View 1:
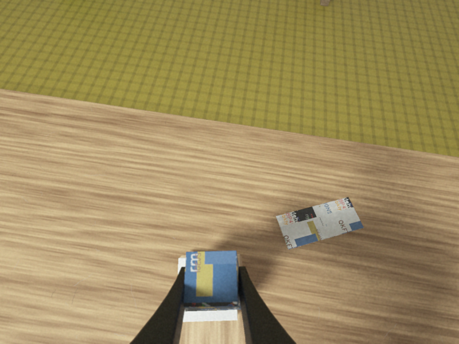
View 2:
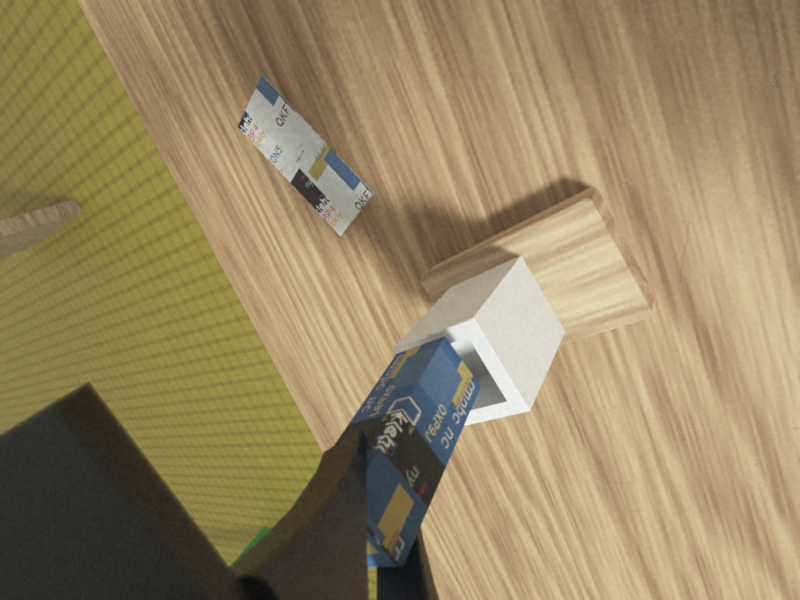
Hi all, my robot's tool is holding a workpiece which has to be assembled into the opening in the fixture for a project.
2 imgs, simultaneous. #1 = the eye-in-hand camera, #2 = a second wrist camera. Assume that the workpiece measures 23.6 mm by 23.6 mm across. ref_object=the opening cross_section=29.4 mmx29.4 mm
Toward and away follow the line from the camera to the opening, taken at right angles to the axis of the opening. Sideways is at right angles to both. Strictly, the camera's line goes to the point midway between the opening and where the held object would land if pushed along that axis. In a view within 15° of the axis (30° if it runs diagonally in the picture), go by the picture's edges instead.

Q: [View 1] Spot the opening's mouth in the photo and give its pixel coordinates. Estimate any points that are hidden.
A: (206, 287)
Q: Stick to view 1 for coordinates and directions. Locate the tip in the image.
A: (222, 290)
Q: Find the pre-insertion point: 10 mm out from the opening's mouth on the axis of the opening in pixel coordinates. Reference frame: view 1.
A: (206, 286)
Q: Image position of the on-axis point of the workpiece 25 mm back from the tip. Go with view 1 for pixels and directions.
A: (219, 286)
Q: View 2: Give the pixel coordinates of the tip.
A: (437, 369)
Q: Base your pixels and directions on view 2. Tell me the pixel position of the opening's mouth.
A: (457, 379)
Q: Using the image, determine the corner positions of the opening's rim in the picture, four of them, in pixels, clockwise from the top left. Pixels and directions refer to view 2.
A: (410, 358), (468, 337), (507, 401), (447, 416)
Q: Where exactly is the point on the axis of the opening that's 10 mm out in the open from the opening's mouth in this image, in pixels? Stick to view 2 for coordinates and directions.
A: (447, 393)
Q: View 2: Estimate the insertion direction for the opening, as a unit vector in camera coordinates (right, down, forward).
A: [0.47, -0.44, 0.77]
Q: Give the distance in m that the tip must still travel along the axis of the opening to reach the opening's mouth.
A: 0.011 m
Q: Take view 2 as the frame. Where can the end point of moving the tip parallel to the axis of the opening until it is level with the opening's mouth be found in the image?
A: (449, 354)
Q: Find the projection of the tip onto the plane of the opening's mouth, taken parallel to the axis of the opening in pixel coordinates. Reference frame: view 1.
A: (222, 291)
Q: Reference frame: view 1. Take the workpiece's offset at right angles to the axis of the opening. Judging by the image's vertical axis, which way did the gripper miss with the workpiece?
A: Down
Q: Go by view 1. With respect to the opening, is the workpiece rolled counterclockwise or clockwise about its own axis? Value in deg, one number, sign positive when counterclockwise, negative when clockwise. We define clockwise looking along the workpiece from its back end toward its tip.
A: -1
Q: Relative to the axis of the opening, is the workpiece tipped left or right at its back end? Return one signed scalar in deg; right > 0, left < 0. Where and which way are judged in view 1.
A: -6
